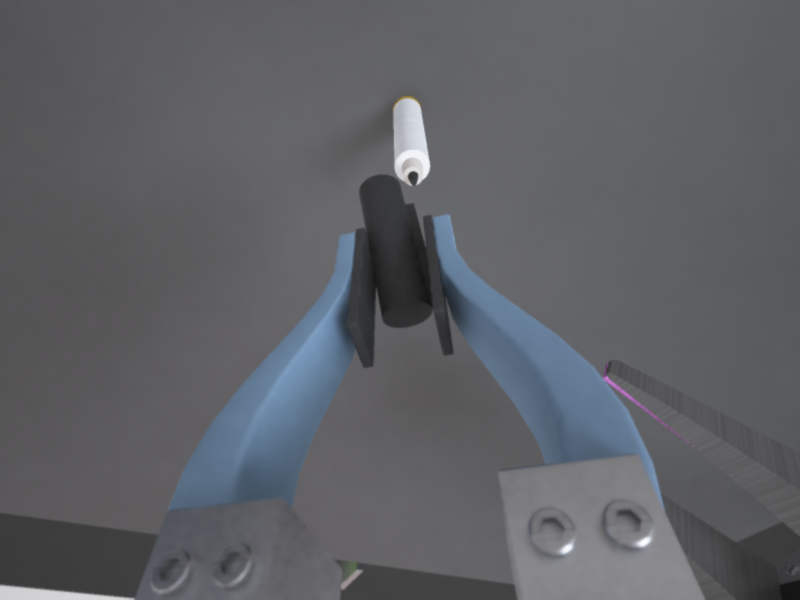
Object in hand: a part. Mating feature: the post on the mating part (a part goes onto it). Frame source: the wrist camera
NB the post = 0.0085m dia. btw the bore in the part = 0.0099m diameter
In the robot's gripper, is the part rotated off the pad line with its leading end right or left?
Left

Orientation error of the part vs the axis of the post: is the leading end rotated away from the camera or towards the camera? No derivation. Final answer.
Towards

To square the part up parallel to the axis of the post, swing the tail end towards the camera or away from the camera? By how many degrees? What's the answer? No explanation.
Towards, 18°

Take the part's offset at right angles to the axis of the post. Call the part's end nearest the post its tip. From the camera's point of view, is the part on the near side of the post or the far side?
The near side.

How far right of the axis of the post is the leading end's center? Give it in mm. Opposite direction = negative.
-11

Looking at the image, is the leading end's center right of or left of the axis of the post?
Left

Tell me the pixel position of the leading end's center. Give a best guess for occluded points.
(379, 190)

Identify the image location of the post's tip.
(413, 182)

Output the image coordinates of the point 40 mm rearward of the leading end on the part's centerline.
(404, 300)

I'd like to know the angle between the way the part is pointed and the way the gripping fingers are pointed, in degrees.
20°

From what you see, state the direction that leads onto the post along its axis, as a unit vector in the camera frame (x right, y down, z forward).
[-0.02, -0.65, 0.76]

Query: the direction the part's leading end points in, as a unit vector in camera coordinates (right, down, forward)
[-0.18, -0.84, 0.52]

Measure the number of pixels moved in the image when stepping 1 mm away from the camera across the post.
2.5

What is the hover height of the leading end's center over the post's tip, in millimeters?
31 mm

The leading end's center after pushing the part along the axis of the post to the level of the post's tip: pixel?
(381, 148)
